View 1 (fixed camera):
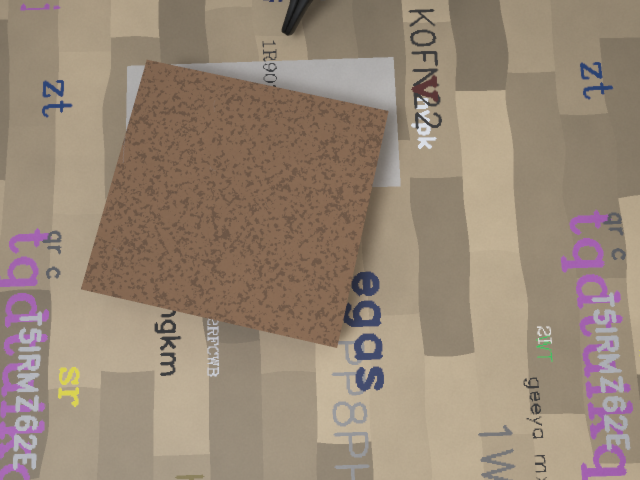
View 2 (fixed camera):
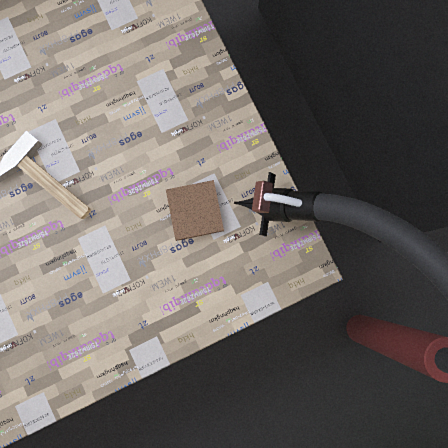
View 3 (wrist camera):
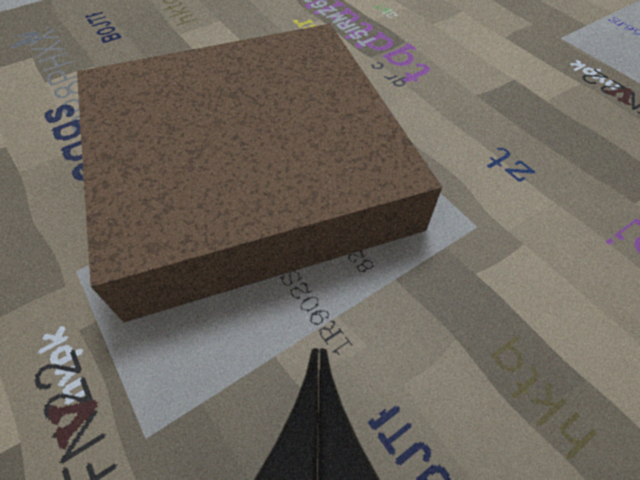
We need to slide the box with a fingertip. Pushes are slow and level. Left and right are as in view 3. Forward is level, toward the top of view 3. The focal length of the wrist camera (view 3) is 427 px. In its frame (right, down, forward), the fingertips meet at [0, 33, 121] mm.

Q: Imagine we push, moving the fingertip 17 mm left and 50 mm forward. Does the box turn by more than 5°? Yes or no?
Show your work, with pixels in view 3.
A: The push goes from [319, 355] to [271, 214].
In view 3, it goes mostly up.
The center of mass is at [244, 147]. Projected to the push's height, it's at [246, 155].
The push's line passes through the center of mass.
Pushing up, through the center of mass, slides it with almost no turn.
Answer: No
